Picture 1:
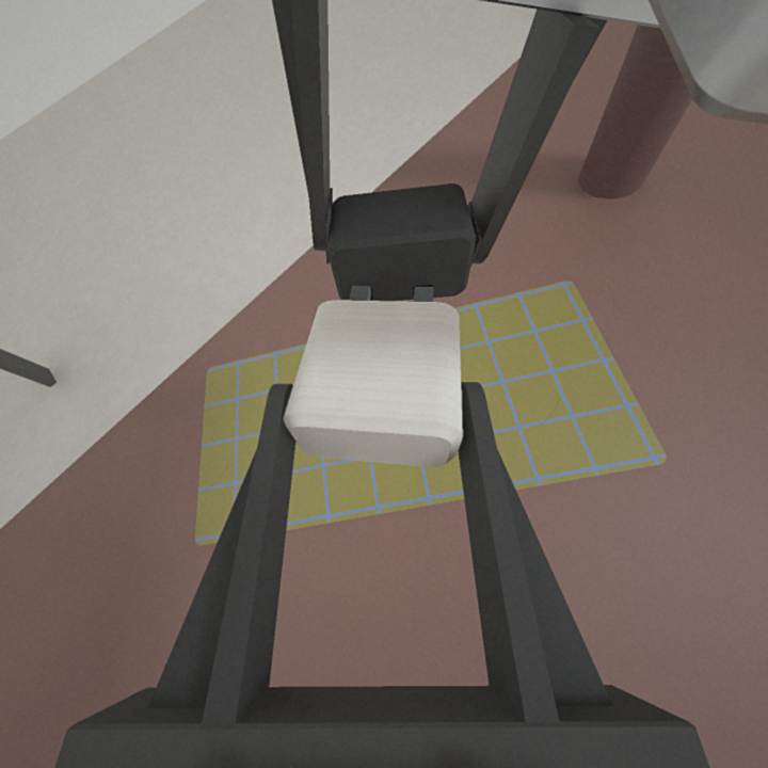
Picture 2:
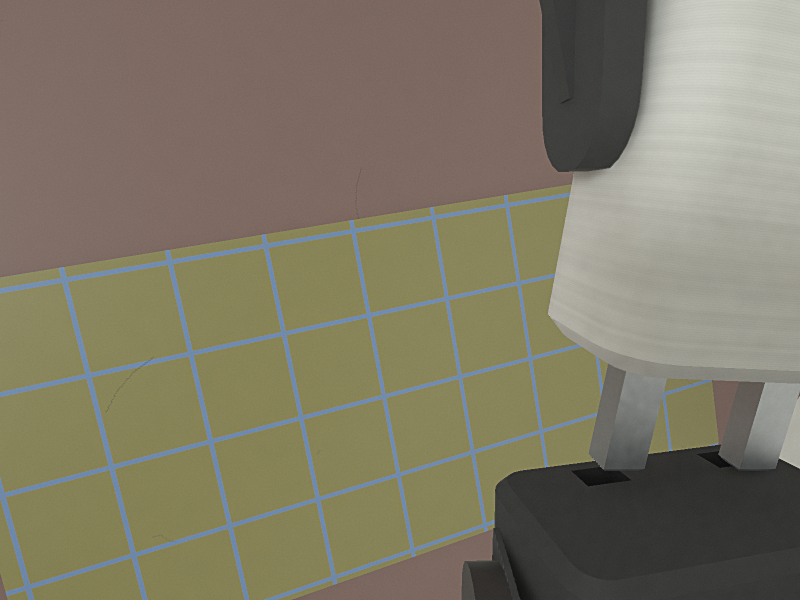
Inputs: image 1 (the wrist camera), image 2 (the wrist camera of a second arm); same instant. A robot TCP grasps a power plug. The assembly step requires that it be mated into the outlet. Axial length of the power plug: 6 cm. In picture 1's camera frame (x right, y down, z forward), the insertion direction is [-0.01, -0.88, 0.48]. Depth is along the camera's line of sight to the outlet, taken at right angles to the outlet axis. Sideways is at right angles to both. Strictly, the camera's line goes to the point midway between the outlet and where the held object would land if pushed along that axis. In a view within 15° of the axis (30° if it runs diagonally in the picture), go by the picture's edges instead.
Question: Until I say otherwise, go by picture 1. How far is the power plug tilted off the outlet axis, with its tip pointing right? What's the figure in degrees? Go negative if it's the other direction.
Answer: 7.1

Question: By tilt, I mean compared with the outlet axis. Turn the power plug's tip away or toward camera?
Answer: toward

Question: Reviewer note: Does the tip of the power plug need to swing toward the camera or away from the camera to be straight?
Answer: The tip needs to swing 5.3° toward the camera.

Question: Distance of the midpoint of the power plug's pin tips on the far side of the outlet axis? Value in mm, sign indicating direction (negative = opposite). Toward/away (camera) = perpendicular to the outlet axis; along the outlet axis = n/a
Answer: -3.3

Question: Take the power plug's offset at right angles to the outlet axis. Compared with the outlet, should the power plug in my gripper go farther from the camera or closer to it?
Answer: It should go farther from the camera.

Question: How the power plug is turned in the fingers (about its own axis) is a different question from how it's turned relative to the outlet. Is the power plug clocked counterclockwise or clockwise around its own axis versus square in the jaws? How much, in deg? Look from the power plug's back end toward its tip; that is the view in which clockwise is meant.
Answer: 4.5° counterclockwise
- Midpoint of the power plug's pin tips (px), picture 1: [392, 290]
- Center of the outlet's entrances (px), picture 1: [392, 292]
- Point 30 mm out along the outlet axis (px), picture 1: [396, 361]
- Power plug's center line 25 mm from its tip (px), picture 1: [385, 343]
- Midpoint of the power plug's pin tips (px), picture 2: [682, 464]
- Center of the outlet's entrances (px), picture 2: [665, 466]
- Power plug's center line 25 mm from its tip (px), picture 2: [726, 299]
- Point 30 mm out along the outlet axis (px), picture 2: [677, 271]
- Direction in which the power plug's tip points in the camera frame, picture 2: [-0.11, 0.97, 0.23]
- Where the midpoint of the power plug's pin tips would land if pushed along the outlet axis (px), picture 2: [681, 477]
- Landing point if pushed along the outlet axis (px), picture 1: [392, 286]

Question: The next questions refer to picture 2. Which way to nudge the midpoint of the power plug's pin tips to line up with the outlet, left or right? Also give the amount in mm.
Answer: 2.2 mm left

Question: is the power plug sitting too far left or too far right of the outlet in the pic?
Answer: too far right
